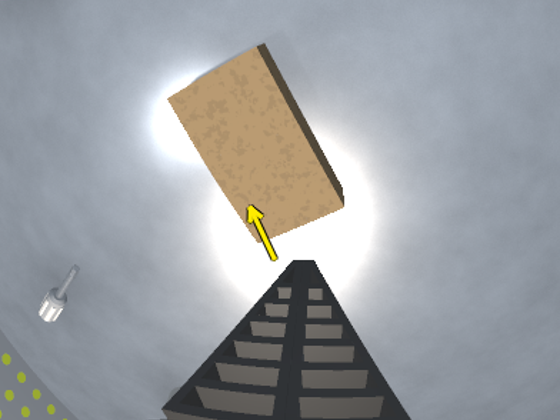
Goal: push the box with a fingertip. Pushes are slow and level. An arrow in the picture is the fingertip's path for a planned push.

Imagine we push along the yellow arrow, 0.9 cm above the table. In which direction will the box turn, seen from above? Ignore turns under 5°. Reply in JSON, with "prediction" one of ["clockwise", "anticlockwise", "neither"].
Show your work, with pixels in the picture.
The push goes from [274, 258] to [250, 208].
In the picture, it goes mostly up.
The center of mass is at [259, 147].
The push's line passes left of the center of mass.
Pushing up, left of the center of mass, turns it clockwise.
Answer: {"prediction": "clockwise"}
